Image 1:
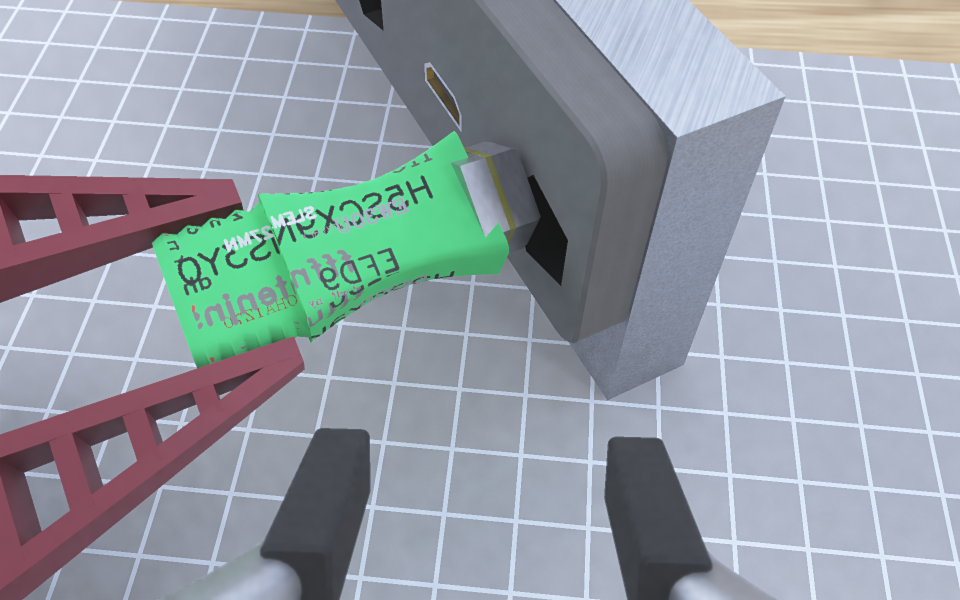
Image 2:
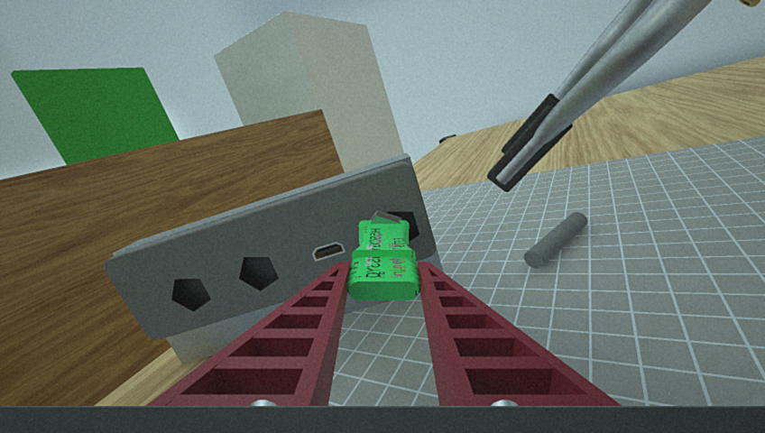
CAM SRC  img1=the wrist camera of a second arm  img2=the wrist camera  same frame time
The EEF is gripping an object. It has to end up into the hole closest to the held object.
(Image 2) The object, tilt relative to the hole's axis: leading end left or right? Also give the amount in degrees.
Right, 2°
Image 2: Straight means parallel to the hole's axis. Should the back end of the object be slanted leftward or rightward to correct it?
It should be slanted rightward.
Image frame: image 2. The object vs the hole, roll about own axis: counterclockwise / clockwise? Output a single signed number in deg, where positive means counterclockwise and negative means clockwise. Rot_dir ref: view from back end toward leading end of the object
-18
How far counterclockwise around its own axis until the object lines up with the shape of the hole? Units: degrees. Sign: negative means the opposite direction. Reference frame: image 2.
+18
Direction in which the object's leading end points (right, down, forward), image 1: [0.91, -0.34, 0.26]
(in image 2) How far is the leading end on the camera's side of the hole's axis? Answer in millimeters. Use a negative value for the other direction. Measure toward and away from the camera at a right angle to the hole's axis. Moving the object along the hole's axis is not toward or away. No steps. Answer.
+1.6
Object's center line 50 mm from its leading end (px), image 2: [383, 276]
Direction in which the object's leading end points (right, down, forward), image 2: [0.00, -0.31, 0.95]
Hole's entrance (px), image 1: [539, 228]
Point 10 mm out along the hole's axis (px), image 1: [487, 248]
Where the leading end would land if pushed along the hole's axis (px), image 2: [383, 228]
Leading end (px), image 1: [514, 190]
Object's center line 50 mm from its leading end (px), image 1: [234, 286]
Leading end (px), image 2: [383, 228]
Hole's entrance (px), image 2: [399, 228]
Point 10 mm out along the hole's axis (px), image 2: [401, 235]
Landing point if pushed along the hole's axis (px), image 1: [518, 189]
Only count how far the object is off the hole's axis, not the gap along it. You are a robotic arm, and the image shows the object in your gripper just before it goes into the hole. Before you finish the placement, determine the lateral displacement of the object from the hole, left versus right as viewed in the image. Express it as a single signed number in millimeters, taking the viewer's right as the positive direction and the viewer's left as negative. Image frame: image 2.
-7.8 mm
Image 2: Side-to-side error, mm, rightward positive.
-7.8 mm
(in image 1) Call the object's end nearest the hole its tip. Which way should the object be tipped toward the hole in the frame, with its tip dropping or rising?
rising
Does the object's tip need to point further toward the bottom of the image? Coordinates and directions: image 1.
No
